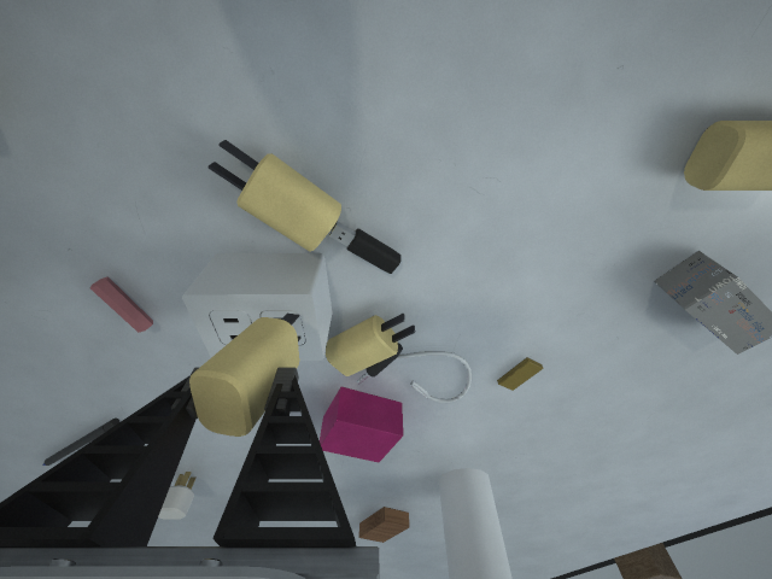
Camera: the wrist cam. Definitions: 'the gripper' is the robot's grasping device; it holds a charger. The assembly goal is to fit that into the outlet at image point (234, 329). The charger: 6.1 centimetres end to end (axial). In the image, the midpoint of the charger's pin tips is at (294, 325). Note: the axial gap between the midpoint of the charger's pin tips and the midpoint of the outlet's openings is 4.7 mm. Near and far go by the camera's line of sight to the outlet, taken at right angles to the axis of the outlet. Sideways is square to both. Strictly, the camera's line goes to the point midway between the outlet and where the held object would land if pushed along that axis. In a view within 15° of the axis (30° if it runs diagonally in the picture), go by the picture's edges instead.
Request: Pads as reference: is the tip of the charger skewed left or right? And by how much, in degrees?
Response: Right, 11 degrees
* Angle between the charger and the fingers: 18 degrees
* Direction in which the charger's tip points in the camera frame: [0.19, -0.38, 0.91]

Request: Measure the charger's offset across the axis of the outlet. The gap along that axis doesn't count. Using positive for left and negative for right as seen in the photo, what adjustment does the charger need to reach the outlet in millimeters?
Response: +27.7 mm

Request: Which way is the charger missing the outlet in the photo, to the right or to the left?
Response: It's missing it to the right.

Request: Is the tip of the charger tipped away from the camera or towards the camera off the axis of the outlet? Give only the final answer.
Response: Away

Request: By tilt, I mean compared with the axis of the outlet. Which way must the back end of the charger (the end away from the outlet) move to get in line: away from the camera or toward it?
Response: Away from the camera
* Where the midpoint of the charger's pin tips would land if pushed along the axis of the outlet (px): (296, 319)
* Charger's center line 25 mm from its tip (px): (269, 352)

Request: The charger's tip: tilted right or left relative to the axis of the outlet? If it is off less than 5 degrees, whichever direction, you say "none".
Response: Right

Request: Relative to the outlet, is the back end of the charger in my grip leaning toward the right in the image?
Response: No

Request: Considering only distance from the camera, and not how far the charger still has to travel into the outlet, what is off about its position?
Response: It is too close to the camera

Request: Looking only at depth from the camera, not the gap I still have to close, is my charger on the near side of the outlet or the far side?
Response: It's on the near side.
